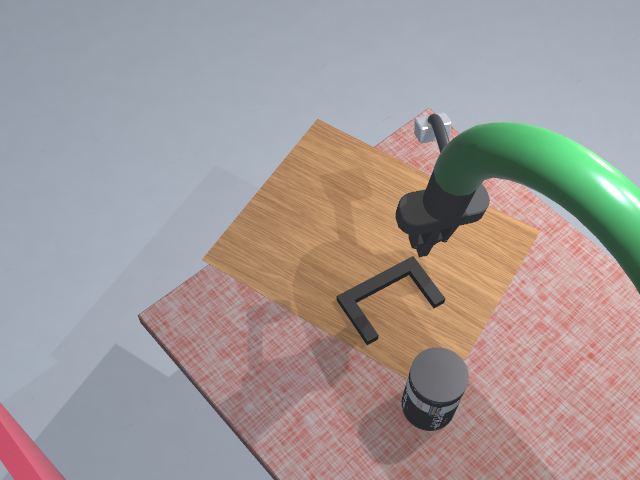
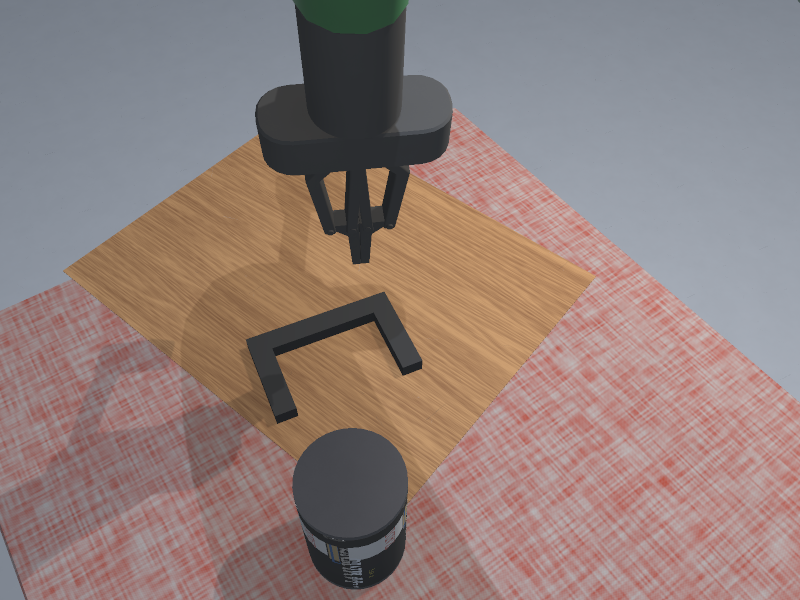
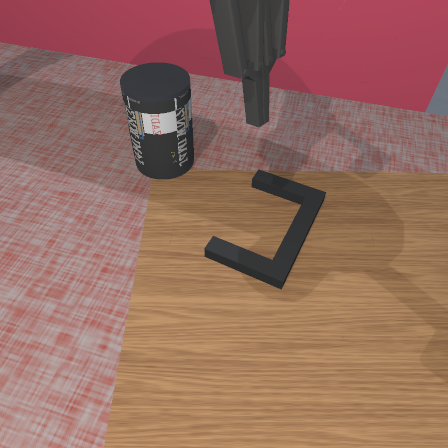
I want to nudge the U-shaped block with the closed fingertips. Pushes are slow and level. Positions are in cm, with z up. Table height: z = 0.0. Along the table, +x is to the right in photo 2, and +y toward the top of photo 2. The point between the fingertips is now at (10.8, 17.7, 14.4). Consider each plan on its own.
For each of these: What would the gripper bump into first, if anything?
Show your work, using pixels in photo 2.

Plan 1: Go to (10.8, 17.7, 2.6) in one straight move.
Path of the gripper's tip: (360, 256) to (365, 345)
Height above the table: 14.4 cm to 2.6 cm
Nothing is in the way.
Answer: Nothing

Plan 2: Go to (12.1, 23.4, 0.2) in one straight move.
Path of the gripper's tip: (360, 256) to (381, 309)
Height above the table: 14.4 cm to 0.2 cm
After 14.0 cm, a finger hits the U-shaped block at (387, 310).
Answer: The U-shaped block

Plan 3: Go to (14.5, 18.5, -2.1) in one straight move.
Path of the gripper's tip: (360, 256) to (407, 366)
Height above the table: 14.4 cm to -2.1 cm
After 13.3 cm, a finger hits the U-shaped block at (395, 353).
Answer: The U-shaped block
